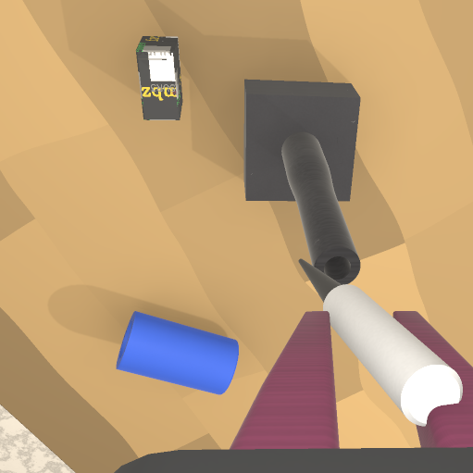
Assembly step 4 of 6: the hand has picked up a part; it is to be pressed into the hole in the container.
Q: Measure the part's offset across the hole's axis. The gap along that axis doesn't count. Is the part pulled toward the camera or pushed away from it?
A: pulled
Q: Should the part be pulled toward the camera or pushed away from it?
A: pushed
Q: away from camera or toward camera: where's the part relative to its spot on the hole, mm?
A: toward camera, 6.8 mm
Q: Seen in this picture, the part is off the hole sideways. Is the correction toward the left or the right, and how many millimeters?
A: Toward the right, 11.3 mm
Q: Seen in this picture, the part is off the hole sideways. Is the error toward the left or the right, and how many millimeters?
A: Toward the left, 11.3 mm
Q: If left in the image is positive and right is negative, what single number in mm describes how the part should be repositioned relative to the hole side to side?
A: -11.3 mm
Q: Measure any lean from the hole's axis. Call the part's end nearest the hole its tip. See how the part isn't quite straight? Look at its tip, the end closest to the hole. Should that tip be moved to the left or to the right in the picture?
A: Right
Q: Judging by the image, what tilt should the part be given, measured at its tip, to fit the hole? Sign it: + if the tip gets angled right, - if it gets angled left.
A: 11°
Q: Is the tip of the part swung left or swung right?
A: It's swung left.
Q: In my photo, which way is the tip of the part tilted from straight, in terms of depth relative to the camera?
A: Away from the camera
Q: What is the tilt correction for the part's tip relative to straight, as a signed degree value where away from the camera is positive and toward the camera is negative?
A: -15°
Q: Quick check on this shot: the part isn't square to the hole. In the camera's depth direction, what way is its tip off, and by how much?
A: Away from the camera, 15°
